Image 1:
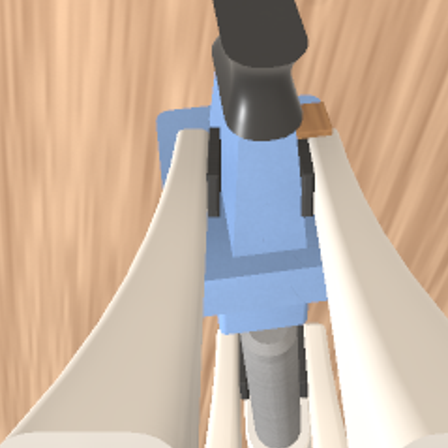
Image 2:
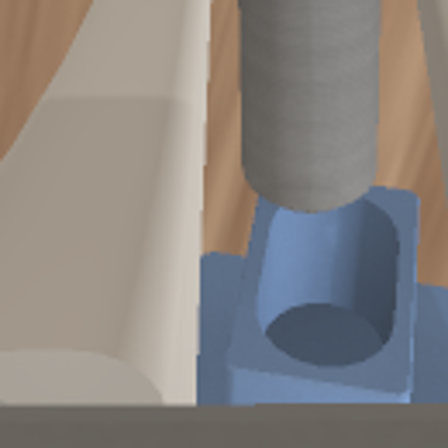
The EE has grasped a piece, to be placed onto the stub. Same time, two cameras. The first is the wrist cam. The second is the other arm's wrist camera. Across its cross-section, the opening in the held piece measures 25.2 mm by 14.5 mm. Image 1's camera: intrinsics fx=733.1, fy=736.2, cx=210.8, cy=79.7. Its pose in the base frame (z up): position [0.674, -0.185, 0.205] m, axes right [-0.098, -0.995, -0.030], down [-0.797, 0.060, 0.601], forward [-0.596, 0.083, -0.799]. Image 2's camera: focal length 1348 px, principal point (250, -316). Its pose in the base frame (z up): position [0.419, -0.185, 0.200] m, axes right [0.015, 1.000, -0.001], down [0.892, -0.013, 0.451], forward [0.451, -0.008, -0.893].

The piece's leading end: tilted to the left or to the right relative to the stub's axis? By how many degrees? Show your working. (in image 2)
Leading end at (330, 271)
10 mm back along its center line: (323, 341)
If it were straight, that would be at (329, 343)
The difference has a component of 6.3 px to the left
At about 9.04 px/mm, that's 6.3 / 9.04 = 0.7 mm
Its back end leans asin(0.7 / 10) = 4° that way, so its leading end points to the right
Final answer: Right, 4°
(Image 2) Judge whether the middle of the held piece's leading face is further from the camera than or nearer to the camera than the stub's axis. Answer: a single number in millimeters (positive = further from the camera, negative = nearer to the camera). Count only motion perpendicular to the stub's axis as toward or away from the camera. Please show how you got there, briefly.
Image 2: leading end at (330, 271), stub at (307, 145)
Image 1: leading end at (253, 270), stub at (266, 303)
Let g be the gap along the axis, d the offset away from image 2's camera, and s the offset to the right in image 2
s ≈ 2.4 mm
In image 2 it looks 12.8 mm out along the axis: 0.79 g - 0.62 d + 0.01 s = 12.8
In image 1 it looks 7.4 mm out along the axis: 0.48 g + 0.88 d = 7.4
Solving: g = 15.9 mm, d = -0.3 mm
Final answer: -0.3
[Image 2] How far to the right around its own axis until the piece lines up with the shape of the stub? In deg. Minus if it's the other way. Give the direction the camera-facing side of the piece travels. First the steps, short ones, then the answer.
Across its leading end, its midline runs from (245, 258) to (416, 284)
Matched to the stub, that would run from (244, 267) to (415, 275)
So it's rolled about 8° to the left
Final answer: +8
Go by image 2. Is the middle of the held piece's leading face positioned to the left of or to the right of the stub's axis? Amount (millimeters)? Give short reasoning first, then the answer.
Leading end at (330, 271), stub at (307, 145)
Gap along the axis ≈ 16.0 mm
Pushed straight on, it lands at (330, 148)
Its miss has a component of 23.0 px to the right
Scale that way ≈ 9.58 px/mm
Offset = 23.0 / 9.58 = 2.4 mm
Final answer: Right, 2.4 mm
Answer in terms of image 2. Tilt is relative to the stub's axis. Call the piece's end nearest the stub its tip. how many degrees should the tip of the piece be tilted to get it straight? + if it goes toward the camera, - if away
-2°
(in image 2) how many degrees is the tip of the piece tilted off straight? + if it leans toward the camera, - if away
+2°
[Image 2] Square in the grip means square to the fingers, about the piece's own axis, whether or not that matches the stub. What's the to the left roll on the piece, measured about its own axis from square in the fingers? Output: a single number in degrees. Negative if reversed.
+8
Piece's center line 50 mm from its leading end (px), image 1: (254, 112)
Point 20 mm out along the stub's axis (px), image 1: (262, 258)
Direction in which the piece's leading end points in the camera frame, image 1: [0.03, 0.73, 0.68]
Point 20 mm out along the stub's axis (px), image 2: (307, 297)
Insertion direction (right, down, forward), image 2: [-0.01, -0.94, -0.33]
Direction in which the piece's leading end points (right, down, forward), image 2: [0.05, -0.93, -0.36]
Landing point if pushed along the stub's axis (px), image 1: (257, 306)
